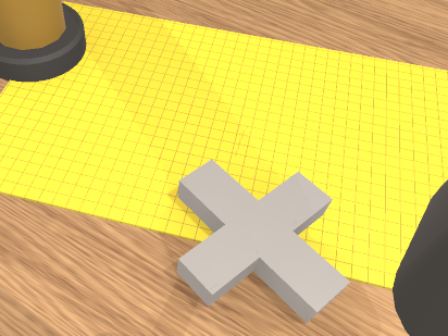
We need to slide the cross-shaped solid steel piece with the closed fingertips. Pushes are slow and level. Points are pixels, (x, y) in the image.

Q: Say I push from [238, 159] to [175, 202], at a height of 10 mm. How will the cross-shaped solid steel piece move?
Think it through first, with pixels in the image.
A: In the image, it goes mostly left.
The center of mass is at [255, 235].
The push's line passes above the center of mass.
Pushing left, above the center of mass, turns it counterclockwise.
Answer: It slides, and turns counterclockwise by about 30° (seen from above).
